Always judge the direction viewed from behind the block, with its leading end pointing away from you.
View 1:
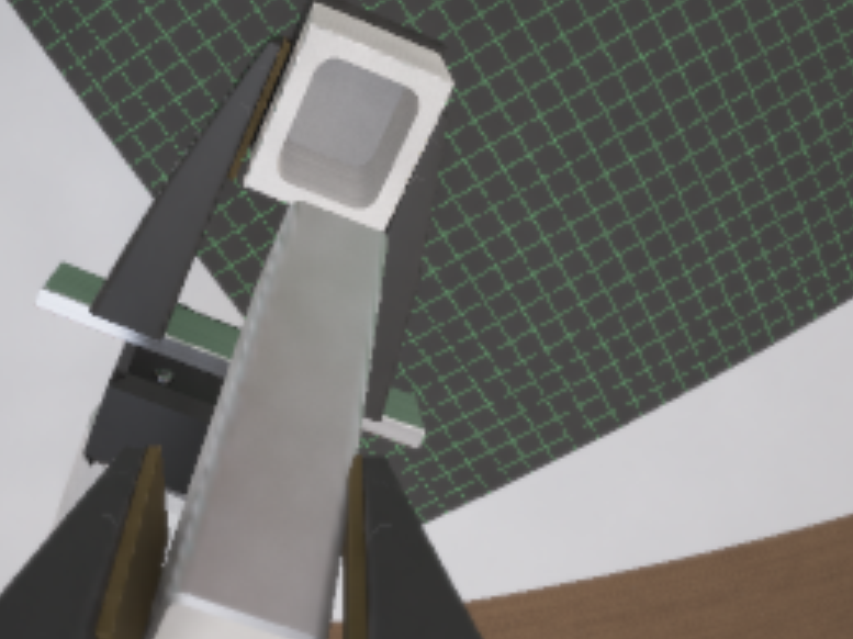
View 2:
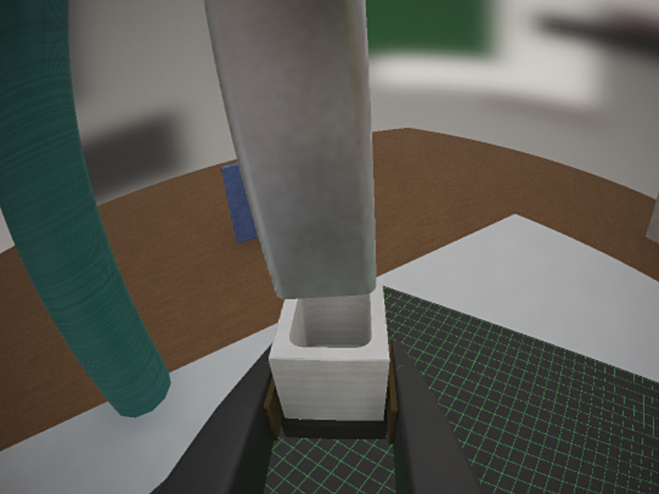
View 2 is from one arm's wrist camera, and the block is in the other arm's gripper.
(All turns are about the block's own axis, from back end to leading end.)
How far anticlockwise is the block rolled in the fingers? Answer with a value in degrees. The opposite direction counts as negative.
-19
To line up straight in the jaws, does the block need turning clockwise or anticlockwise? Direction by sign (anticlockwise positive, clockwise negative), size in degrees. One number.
19
